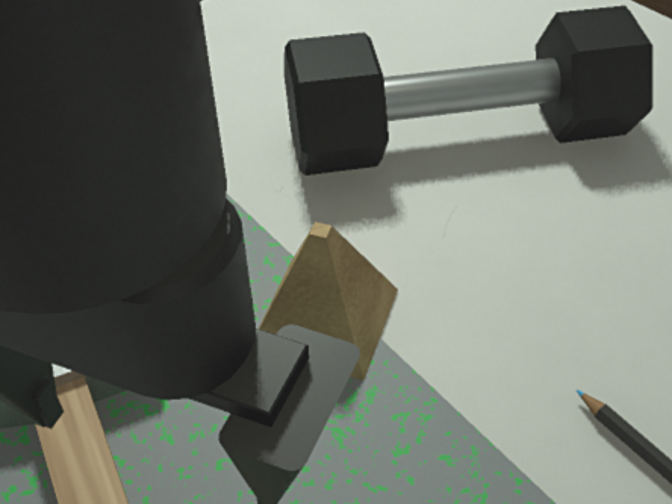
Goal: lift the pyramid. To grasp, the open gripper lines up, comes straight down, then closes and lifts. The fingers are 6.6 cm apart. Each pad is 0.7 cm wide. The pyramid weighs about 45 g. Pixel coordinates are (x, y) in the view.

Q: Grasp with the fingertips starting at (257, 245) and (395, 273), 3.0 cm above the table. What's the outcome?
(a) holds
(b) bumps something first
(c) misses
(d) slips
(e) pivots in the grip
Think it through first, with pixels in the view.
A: Way in: clear.
The fingers overlap it by 2.1 cm from their tips.
Width at the pads: 3.1 cm
Once gripped, the pads press on it about 20° from head-on.
Weight: about 45 g
Center of mass: (323, 295), 1.1 cm horizontally from the middle of where it's gripped
The pads can hold that.
Answer: a
